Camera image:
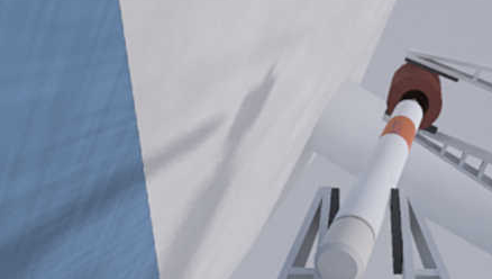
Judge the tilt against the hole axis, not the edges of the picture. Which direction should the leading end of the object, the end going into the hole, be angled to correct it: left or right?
left

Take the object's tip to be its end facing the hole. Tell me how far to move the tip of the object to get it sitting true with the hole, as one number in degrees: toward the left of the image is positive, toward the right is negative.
6°

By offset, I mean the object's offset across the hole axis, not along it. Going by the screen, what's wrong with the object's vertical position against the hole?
It's high

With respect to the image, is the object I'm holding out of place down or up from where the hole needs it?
up

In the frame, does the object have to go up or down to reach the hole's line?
It has to go down in the frame.
